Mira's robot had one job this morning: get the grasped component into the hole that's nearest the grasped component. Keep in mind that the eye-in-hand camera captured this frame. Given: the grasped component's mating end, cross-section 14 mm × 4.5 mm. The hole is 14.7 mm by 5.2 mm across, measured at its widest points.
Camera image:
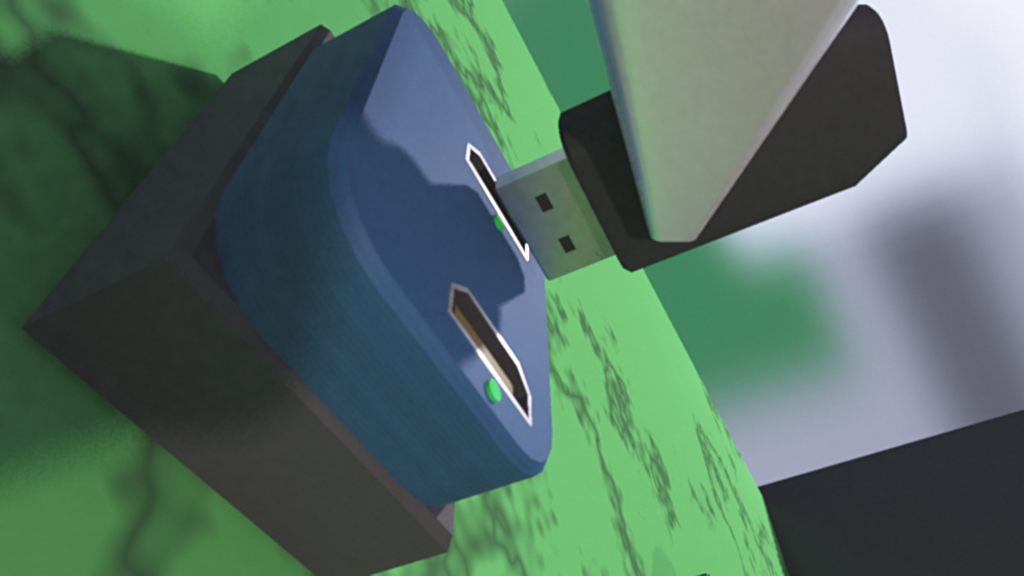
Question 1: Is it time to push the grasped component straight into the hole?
No. Shift the grasped component 4 mm up in the image and 3 mm away from the camera. Then push it straight in.
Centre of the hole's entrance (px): (498, 199)
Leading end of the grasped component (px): (521, 227)
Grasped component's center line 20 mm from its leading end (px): (685, 158)
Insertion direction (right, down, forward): [-0.89, 0.36, 0.27]
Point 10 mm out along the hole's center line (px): (574, 166)
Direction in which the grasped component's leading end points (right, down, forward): [-0.89, 0.36, 0.27]
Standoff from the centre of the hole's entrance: 2 mm
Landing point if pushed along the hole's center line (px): (506, 234)
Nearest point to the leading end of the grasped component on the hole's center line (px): (513, 192)
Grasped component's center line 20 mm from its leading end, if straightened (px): (685, 158)
